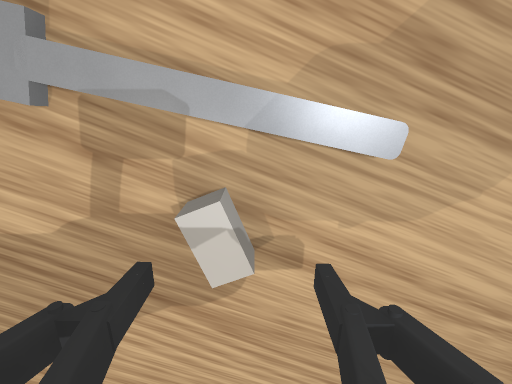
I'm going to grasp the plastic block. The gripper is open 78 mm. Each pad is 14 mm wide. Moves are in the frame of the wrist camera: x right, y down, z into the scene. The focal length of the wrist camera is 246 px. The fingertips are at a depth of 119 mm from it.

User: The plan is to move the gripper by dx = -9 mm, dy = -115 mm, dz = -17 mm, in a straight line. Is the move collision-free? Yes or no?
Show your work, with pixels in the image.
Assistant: Path of the gripper's tip: (233, 275) to (208, 11)
Height above the table: 38 mm to 20 mm
Nothing is in the way.
Answer: Yes

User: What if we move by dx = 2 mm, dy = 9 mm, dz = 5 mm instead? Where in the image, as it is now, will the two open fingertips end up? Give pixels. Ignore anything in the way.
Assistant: (161, 289) and (315, 291)

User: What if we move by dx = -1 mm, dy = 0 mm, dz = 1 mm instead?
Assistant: (150, 273) and (311, 275)

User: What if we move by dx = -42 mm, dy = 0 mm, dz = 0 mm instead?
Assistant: (65, 274) and (227, 275)

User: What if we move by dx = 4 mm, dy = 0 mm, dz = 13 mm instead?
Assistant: (170, 266) and (316, 267)

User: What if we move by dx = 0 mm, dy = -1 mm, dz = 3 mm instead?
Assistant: (155, 269) and (313, 271)

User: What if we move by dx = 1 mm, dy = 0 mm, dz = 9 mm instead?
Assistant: (162, 268) and (312, 269)
